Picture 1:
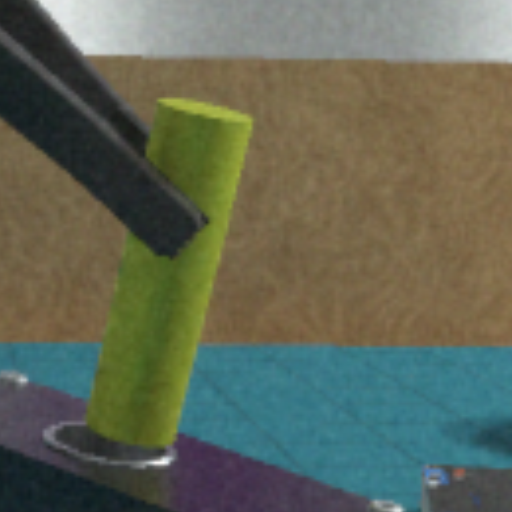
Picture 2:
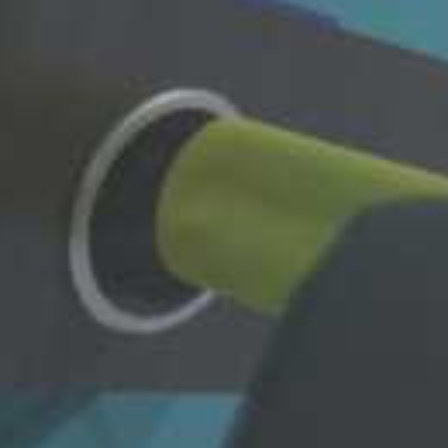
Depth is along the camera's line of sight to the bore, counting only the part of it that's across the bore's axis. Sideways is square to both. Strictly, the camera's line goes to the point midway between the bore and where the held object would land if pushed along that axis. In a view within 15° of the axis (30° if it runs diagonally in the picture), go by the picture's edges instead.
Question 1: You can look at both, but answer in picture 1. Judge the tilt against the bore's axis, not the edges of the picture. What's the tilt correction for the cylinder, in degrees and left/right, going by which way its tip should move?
4° right
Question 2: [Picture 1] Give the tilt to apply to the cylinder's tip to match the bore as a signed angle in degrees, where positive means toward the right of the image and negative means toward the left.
+4°
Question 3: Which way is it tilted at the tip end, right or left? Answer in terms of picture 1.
left
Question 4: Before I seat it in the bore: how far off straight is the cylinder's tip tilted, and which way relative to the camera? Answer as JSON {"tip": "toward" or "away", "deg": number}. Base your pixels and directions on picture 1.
{"tip": "away", "deg": 3}
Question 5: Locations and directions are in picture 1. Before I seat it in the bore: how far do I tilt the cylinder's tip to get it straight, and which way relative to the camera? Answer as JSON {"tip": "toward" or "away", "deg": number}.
{"tip": "toward", "deg": 3}
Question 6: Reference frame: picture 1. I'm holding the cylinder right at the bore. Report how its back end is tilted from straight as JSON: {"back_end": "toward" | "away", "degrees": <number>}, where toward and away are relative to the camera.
{"back_end": "toward", "degrees": 3}
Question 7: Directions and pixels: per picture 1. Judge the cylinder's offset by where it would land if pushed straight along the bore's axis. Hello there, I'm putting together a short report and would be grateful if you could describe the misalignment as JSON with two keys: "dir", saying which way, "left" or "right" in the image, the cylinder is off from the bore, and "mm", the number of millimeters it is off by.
{"dir": "right", "mm": 3.1}
